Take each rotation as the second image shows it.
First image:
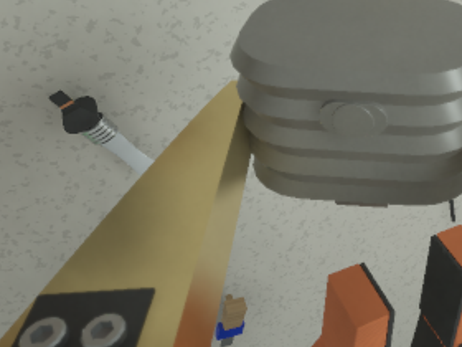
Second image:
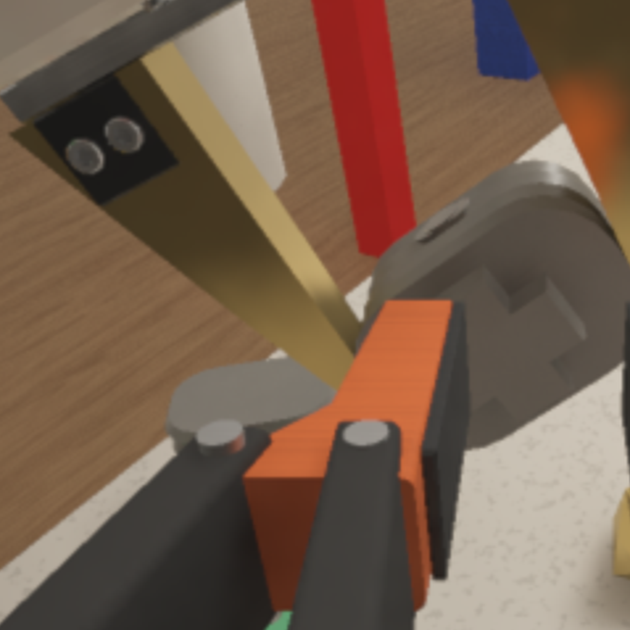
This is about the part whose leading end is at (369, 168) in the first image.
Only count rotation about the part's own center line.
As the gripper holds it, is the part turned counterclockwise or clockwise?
counterclockwise
